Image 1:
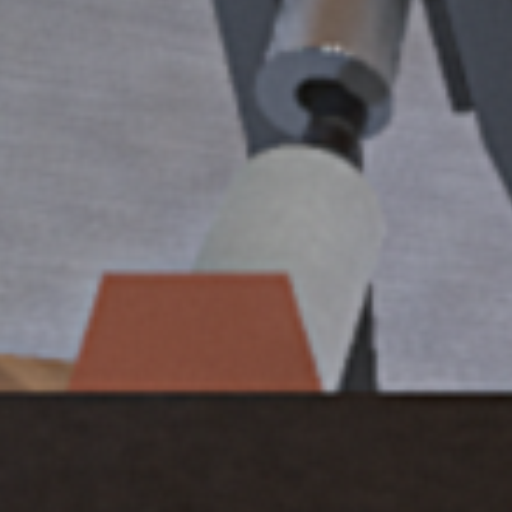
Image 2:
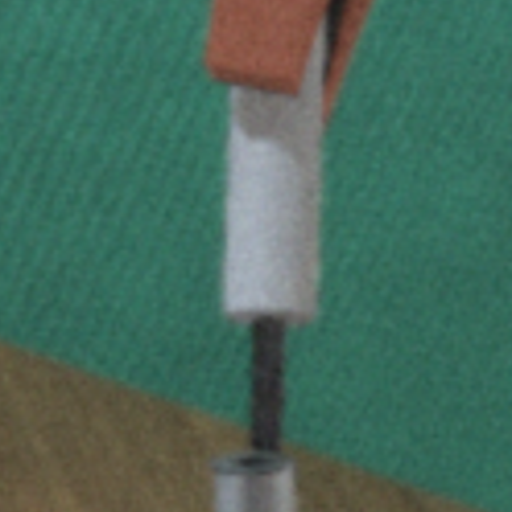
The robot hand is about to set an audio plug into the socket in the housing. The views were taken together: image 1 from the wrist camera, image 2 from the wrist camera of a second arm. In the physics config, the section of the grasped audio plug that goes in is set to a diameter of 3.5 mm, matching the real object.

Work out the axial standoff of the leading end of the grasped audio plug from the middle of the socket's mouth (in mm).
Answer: 1.1 mm
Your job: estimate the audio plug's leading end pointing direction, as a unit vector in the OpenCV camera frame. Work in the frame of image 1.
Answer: [0.22, -0.45, 0.87]
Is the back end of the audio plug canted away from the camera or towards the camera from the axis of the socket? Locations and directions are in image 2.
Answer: away
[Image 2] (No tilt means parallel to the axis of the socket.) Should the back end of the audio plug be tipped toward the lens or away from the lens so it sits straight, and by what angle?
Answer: Toward the lens, 20°
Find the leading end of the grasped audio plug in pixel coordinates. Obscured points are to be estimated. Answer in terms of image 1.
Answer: [342, 110]
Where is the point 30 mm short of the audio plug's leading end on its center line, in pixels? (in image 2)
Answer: [274, 166]
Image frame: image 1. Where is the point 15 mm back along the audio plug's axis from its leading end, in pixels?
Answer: [299, 228]
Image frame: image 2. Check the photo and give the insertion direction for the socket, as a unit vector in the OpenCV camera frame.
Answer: [0.02, 0.97, 0.25]
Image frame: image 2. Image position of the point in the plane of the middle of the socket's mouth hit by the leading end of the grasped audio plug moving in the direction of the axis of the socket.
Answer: [266, 461]
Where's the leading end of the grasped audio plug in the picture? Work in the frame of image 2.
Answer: [265, 451]
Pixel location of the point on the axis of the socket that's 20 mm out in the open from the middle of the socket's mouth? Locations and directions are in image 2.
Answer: [244, 267]
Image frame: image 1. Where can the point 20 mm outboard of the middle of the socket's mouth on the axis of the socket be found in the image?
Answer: [262, 348]
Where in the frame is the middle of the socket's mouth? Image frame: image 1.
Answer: [324, 97]
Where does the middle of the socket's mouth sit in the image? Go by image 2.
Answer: [252, 462]
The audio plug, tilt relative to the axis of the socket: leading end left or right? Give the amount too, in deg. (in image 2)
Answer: left, 4 deg
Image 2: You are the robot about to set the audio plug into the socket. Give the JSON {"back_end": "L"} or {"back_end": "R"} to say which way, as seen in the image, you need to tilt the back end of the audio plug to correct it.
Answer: {"back_end": "L"}
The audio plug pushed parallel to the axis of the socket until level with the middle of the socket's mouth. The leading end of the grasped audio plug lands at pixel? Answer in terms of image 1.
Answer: [345, 98]
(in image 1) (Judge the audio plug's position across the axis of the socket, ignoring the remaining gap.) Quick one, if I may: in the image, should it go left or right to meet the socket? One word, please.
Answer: left
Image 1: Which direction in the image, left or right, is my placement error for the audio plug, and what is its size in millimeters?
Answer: Right, 1.3 mm
